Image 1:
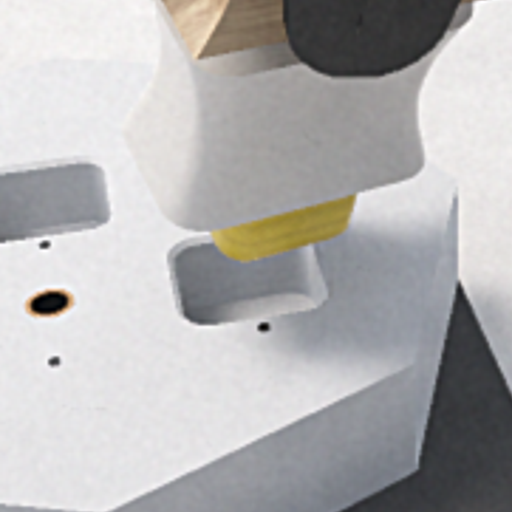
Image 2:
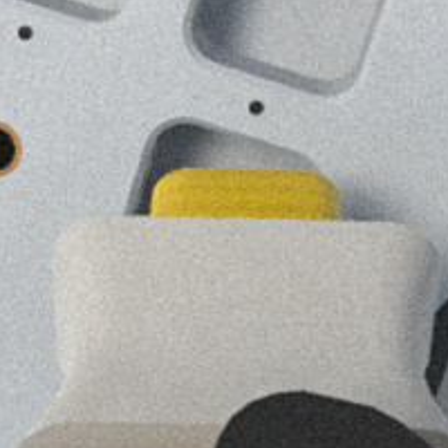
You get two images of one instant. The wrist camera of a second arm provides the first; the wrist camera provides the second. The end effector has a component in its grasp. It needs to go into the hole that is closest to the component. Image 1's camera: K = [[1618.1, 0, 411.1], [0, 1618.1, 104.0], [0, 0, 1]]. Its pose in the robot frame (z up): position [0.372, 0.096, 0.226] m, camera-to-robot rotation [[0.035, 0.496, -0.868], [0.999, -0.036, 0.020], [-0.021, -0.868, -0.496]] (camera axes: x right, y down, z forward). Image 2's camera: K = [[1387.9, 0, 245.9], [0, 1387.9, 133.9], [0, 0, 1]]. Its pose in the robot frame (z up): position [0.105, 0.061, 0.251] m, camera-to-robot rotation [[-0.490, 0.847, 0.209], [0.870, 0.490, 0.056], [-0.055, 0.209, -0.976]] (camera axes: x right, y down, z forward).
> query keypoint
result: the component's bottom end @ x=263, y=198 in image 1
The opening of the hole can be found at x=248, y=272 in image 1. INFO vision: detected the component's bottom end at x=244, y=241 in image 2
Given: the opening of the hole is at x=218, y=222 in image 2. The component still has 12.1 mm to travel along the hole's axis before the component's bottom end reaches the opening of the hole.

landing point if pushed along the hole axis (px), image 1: x=268, y=261

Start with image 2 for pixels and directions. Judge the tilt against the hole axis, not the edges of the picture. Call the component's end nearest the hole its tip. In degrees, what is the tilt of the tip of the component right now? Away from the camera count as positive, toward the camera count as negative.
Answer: -19°
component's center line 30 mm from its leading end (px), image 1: x=292, y=68

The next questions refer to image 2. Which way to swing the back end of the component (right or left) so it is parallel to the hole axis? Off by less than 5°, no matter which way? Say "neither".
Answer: left
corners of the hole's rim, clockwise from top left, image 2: x=161, y=115, x=328, y=169, x=274, y=326, x=112, y=273

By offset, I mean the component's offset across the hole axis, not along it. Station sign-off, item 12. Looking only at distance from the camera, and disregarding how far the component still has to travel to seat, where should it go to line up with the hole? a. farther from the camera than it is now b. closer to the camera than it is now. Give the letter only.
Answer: a
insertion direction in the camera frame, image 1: [0.02, 0.87, 0.50]
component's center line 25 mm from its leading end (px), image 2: x=244, y=377
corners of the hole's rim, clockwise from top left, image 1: x=169, y=243, x=306, y=222, x=332, y=302, x=186, y=326
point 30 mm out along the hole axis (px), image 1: x=235, y=112

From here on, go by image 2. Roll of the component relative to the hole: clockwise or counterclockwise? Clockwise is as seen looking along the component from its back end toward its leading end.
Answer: counterclockwise

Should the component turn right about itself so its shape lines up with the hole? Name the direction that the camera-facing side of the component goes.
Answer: yes

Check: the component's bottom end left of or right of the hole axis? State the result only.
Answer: right
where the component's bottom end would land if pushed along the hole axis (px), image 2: x=249, y=215
